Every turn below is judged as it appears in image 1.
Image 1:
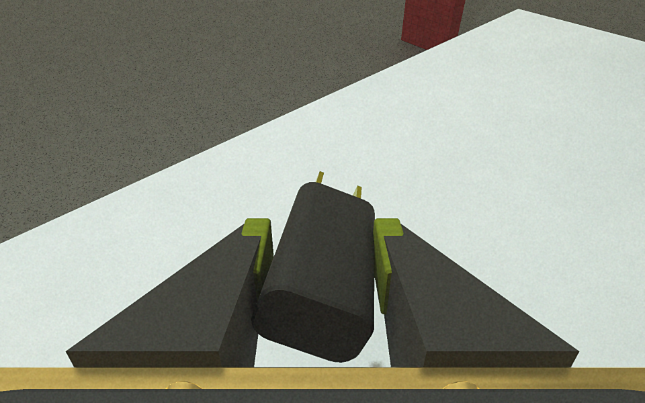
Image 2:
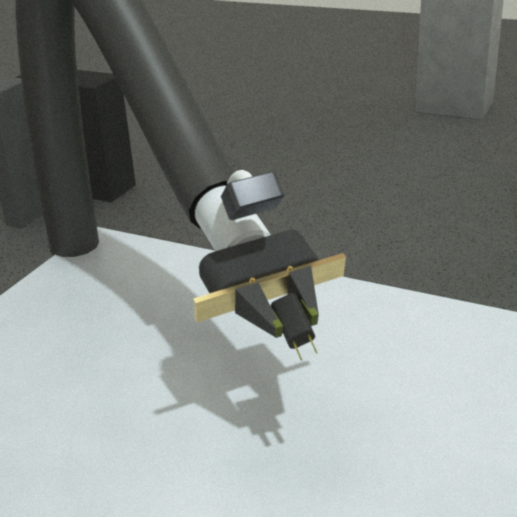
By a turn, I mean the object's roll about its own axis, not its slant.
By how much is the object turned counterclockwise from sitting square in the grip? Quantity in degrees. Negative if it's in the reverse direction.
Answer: -20
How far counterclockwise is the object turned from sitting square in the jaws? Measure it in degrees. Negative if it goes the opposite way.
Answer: -20
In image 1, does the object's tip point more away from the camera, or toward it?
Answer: Away
